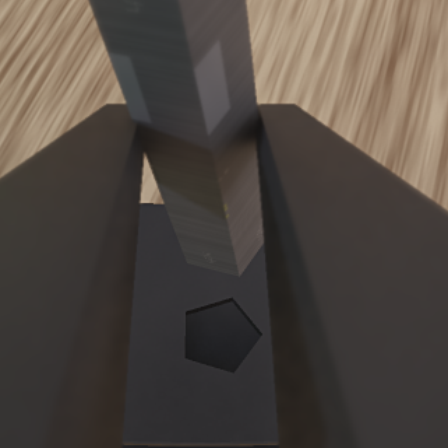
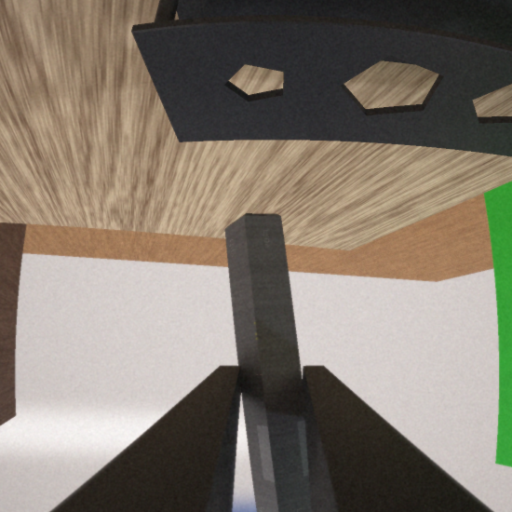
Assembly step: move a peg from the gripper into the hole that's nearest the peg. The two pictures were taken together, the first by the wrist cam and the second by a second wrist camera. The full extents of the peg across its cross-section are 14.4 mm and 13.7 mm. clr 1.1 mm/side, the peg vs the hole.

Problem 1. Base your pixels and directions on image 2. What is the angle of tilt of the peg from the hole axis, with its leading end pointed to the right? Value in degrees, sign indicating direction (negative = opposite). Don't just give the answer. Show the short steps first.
Leading end at [255, 221]
50 mm back along its center line: [279, 432]
If it were straight, that would be at [254, 431]
The difference has a component of 25.1 px to the right
At about 4.37 px/mm, that's 25.1 / 4.37 = 5.7 mm
Its rear end leans asin(5.7 / 50) = 7° that way, so its leading end points to the left
Answer: -7
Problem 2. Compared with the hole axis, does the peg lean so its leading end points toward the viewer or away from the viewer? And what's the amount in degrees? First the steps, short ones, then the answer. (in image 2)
If it were straight, the peg would be seen about 72° from end-on
It's seen about 69° from end-on
Its rear end leans 72 - 69 = 3° toward the viewer, so its leading end points away from the viewer
Answer: Away, 3 degrees
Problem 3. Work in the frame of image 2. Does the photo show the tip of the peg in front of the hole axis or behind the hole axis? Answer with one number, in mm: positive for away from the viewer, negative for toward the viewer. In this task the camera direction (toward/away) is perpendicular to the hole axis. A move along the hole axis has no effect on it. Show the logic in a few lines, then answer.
Image 2: leading end at [255, 221], hole at [256, 84]
Image 1: leading end at [224, 238], hole at [219, 334]
Let g be the gap along the axis, d the offset away from image 2's camera, and s the offset to the right in image 2
s ≈ 0.2 mm
In image 2 it looks 32.9 mm out along the axis: 0.79 g + 0.62 d = 32.9
In image 1 it looks 16.1 mm out along the axis: 0.3 g + 0.95 d - 0.04 s = 16.1
Solving: g = 37.7 mm, d = 5.1 mm
Answer: 5.1
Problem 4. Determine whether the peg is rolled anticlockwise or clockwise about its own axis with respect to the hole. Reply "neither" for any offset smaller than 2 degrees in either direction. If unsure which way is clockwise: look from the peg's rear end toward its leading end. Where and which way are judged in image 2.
neither
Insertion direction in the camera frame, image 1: [0.00, 0.65, 0.76]
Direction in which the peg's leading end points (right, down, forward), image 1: [0.12, 0.61, 0.78]
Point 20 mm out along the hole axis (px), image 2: [255, 146]
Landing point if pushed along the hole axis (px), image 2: [257, 94]
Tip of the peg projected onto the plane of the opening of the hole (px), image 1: [219, 313]
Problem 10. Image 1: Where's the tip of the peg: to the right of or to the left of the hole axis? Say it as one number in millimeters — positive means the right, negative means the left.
-0.4
